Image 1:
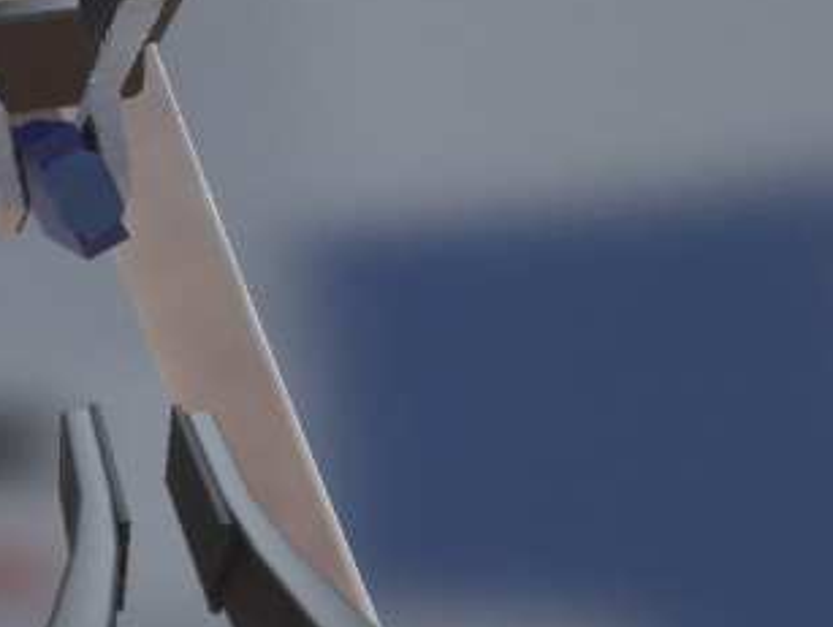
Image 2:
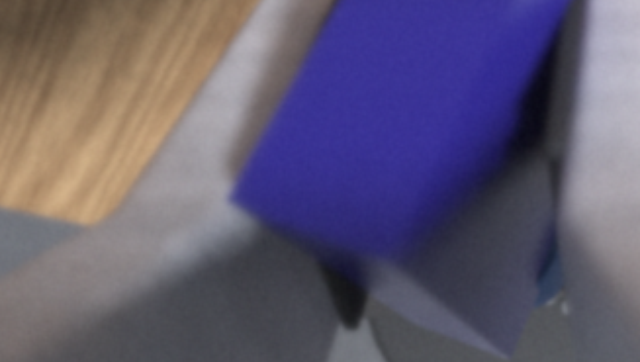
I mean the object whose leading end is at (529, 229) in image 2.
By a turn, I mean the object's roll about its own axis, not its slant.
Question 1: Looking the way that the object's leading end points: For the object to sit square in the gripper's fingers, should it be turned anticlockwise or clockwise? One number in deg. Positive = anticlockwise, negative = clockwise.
20
